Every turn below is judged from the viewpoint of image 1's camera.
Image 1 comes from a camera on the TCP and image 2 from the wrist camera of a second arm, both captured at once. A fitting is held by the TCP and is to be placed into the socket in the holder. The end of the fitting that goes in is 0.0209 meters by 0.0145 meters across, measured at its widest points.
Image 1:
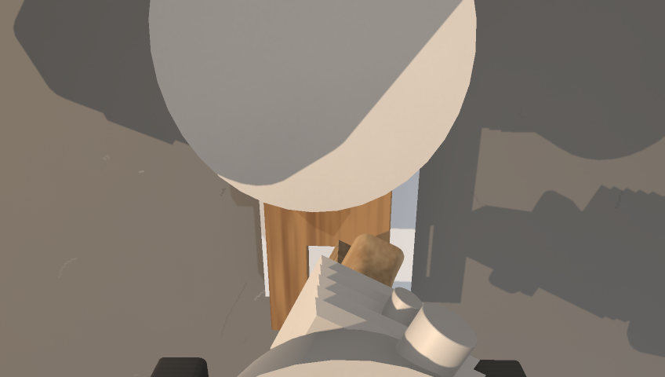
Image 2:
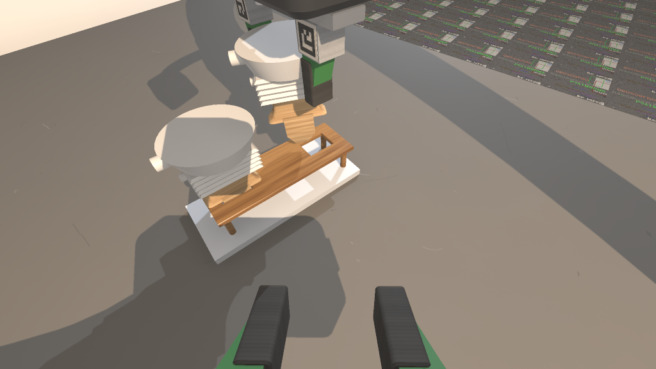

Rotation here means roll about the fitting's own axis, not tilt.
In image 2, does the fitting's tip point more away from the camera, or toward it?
Away
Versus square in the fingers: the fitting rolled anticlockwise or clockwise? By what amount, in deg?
Clockwise, 27°
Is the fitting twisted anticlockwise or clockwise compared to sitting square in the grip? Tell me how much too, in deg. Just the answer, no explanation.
Clockwise, 27°
